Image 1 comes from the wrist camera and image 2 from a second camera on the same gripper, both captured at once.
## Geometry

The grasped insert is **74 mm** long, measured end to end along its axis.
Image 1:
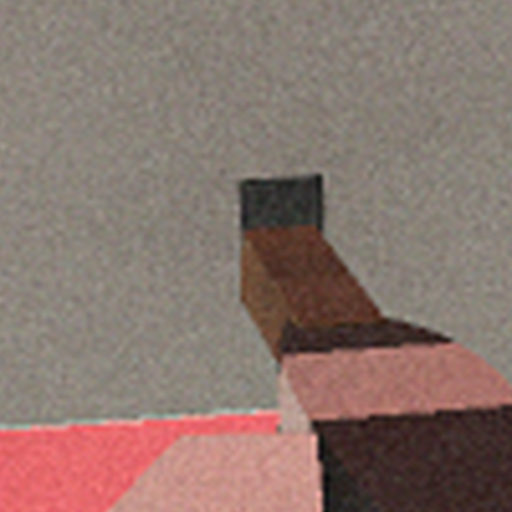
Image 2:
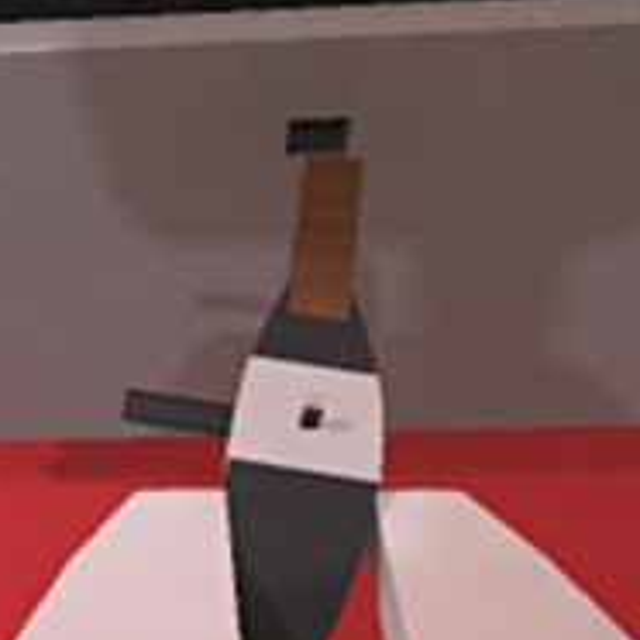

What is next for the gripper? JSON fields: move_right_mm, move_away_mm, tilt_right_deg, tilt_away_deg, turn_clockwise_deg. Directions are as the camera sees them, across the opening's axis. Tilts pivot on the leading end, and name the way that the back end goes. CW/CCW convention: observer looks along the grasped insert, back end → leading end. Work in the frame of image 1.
{"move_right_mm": 0.8, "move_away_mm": -1.2, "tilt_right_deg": -10, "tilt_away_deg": -2, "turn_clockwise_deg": -4}

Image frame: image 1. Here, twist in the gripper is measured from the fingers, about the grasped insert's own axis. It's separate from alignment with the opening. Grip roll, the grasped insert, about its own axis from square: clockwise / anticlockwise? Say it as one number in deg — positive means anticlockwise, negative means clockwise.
0
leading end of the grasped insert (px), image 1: (277, 261)
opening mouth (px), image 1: (282, 217)
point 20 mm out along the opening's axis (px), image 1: (307, 342)
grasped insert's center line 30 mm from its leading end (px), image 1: (429, 490)
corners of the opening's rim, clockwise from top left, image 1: (238, 181), (321, 175), (325, 253), (244, 259)
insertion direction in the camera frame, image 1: [0.00, -0.25, 0.97]
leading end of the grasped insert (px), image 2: (331, 169)
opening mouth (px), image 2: (317, 136)
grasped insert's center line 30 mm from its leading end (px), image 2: (295, 508)
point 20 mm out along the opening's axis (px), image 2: (338, 343)
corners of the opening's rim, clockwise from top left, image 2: (288, 120), (351, 117), (345, 152), (286, 155)
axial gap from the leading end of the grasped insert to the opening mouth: 4.3 mm
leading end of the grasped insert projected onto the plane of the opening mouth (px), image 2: (327, 127)
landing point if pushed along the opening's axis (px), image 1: (273, 237)

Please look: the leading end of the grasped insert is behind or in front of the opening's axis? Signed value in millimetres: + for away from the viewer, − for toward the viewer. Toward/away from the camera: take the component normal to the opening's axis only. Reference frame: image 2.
-1.2

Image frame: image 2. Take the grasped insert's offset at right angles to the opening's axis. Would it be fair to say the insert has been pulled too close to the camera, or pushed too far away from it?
pulled
